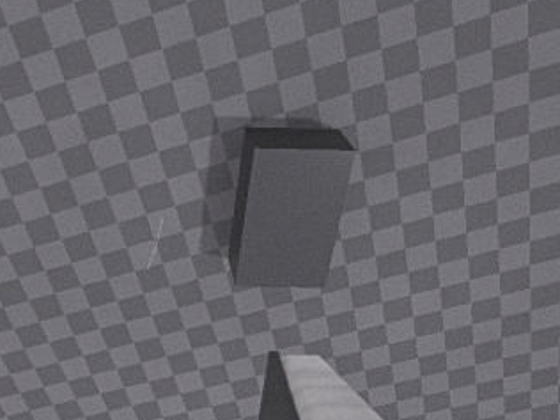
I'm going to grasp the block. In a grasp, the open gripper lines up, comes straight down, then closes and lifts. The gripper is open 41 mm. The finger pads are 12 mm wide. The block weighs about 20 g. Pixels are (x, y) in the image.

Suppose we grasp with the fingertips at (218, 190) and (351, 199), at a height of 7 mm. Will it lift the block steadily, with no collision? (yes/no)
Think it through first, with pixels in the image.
Way in: clear.
The fingers overlap it by 10 mm from their tips.
Width at the pads: 28 mm
Once gripped, the pads press on it head-on.
Weight: about 20 g
Center of mass: (285, 209), 4 mm horizontally from the middle of where it's gripped
The pads can hold that.
Answer: yes
